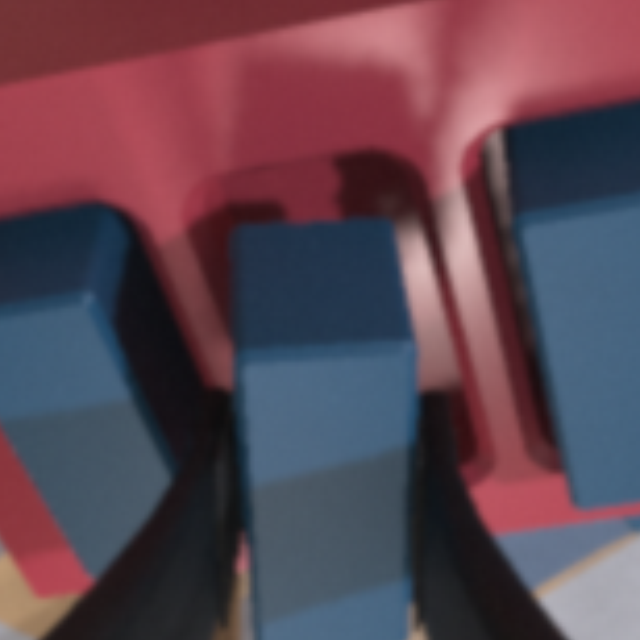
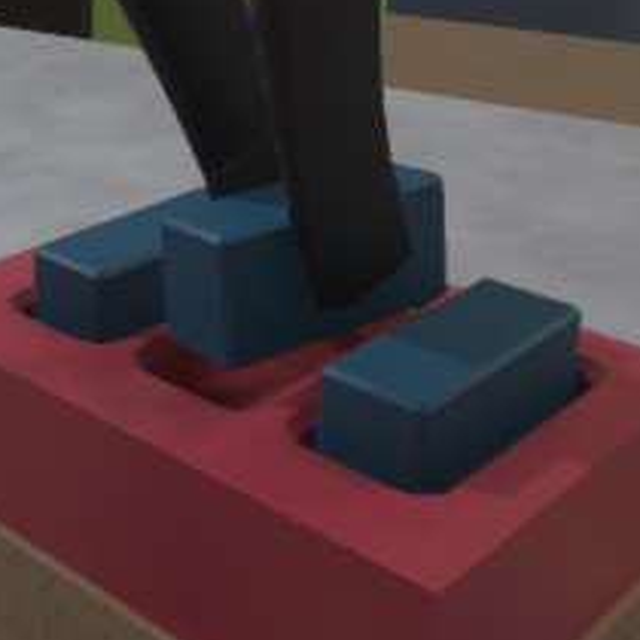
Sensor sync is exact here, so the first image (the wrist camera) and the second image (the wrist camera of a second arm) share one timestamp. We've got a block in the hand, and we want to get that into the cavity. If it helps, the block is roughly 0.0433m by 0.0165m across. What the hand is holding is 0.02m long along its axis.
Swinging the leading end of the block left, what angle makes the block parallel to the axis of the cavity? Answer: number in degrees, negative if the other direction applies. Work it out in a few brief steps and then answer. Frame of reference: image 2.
Leading end at (310, 319)
10 mm back along its center line: (306, 258)
If it were straight, that would be at (313, 259)
The difference has a component of 6.8 px left
At about 6.66 px/mm, that's 6.8 / 6.66 = 1.0 mm
Its back end leans asin(1.0 / 10) = 6° that way, so its leading end points right
So: 6
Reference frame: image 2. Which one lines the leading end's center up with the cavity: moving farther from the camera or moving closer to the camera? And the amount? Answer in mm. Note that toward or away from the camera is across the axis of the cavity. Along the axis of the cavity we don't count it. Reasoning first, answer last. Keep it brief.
Image 2: leading end at (310, 319), cavity at (288, 332)
Image 1: leading end at (316, 378), cavity at (351, 348)
Let g be the gap along the axis, d the offset away from image 2's camera, and s the offset to the right in image 2
s ≈ 3.3 mm
In image 2 it looks 2.3 mm out along the axis: 0.9 g + 0.44 d = 2.3
In image 1 it looks -3.7 mm across the axis (right is positive): 0.77 d - 0.64 s = -3.7
Solving: g = 3.6 mm, d = -2.1 mm
So: 2.1 mm farther
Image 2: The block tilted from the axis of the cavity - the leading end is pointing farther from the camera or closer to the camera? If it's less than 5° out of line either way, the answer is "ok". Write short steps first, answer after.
Leading end at (310, 319)
10 mm back along its center line: (306, 258)
If it were straight, that would be at (313, 259)
The difference has a component of 1.2 px farther from the camera
At about 2.52 px/mm, that's 1.2 / 2.52 = 0.5 mm
Its back end leans asin(0.5 / 10) = 3° that way, so its leading end points closer to the camera
So: ok
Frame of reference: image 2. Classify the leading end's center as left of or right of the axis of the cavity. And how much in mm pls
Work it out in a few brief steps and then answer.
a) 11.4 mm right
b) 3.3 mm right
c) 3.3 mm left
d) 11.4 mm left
Leading end at (310, 319), cavity at (288, 332)
Gap along the axis ≈ 3.5 mm
Pushed straight in, it lands at (309, 340)
Its miss has a component of 21.4 px right
Scale that way ≈ 6.5 px/mm
Offset = 21.4 / 6.5 = 3.3 mm
So: b
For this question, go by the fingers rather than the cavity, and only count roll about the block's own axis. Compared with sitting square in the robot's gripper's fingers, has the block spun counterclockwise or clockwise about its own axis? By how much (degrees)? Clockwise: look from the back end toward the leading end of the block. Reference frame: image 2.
0°
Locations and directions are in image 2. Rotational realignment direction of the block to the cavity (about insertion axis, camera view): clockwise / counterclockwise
counterclockwise
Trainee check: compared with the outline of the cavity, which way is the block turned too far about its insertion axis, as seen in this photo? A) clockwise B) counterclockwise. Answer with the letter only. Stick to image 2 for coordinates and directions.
A
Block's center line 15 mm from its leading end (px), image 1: (325, 479)
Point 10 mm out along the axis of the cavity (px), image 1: (349, 415)
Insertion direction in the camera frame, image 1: [0.00, -0.64, 0.77]
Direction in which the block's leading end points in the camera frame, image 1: [-0.10, -0.60, 0.79]
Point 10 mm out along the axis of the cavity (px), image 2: (291, 274)
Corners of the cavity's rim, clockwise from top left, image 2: (134, 358), (323, 270), (431, 308), (244, 410)
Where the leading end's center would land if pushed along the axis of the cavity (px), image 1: (317, 355)
